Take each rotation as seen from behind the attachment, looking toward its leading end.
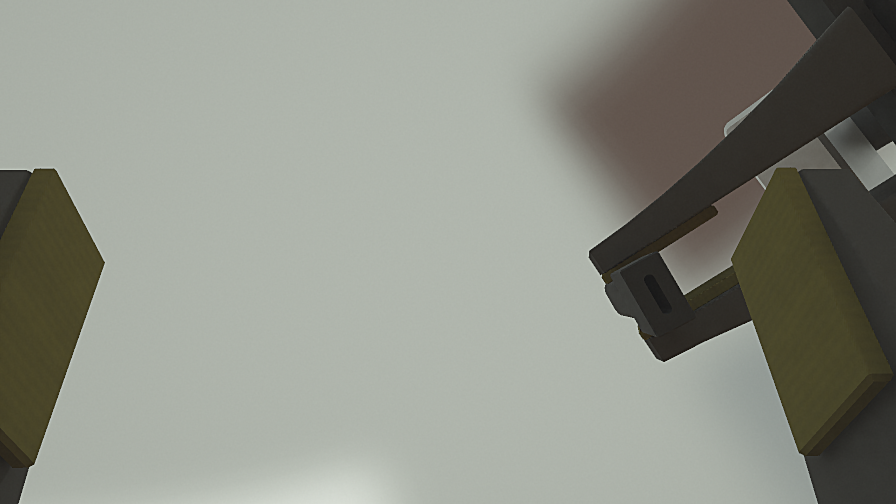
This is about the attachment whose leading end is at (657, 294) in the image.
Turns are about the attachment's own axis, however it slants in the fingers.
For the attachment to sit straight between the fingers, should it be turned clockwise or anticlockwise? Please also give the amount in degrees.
Clockwise, 4°

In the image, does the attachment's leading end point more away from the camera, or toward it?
Toward
